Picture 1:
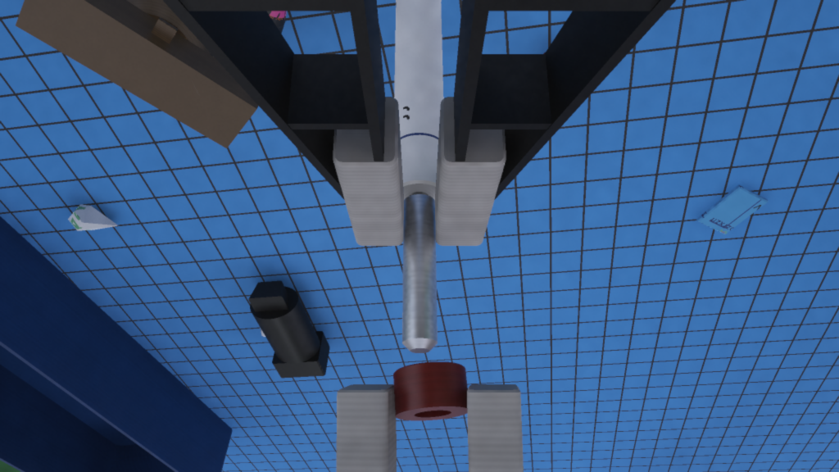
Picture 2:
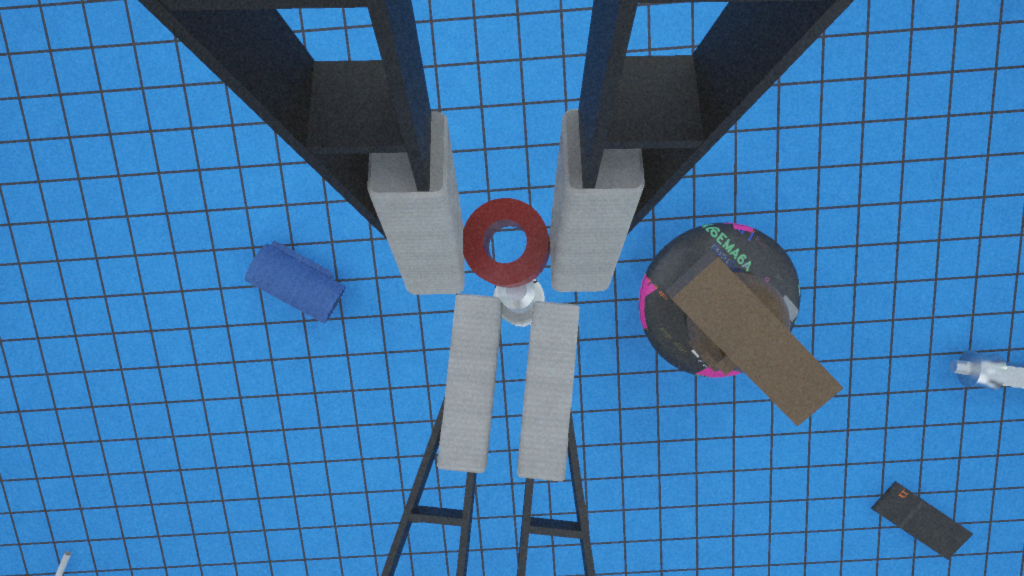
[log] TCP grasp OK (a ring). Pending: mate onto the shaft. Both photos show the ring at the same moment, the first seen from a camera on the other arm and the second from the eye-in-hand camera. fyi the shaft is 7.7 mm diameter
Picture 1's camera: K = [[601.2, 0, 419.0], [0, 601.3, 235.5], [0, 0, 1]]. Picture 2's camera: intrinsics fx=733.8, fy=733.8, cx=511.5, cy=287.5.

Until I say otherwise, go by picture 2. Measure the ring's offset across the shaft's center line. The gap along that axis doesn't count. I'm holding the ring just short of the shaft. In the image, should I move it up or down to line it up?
down

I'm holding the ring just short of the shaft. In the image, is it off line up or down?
up

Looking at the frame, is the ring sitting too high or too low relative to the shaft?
Too high

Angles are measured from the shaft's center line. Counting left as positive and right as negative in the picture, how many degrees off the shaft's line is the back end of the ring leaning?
4°

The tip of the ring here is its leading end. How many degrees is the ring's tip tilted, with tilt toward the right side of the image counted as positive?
4°

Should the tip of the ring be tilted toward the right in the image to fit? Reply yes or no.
no

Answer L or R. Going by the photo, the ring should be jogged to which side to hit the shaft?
R

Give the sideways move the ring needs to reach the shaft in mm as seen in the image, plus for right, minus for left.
+1 mm
